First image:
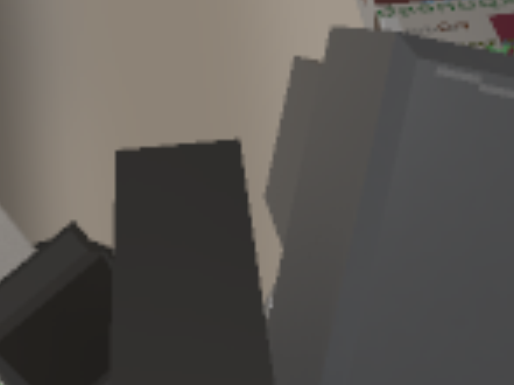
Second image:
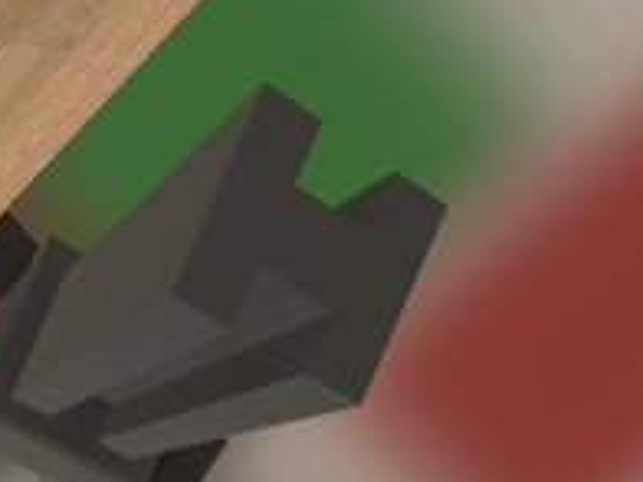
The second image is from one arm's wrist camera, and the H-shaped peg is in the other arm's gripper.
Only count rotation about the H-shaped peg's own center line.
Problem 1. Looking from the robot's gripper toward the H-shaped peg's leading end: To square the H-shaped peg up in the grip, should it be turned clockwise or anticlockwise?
Anticlockwise
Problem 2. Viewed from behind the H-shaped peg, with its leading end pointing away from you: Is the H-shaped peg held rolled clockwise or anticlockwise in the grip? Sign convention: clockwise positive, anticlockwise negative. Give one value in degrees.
18
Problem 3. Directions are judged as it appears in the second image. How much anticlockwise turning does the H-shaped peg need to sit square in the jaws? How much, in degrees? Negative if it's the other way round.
-18
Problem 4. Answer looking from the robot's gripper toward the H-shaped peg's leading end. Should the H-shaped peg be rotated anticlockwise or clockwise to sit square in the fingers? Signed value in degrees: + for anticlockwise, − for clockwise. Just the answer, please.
18
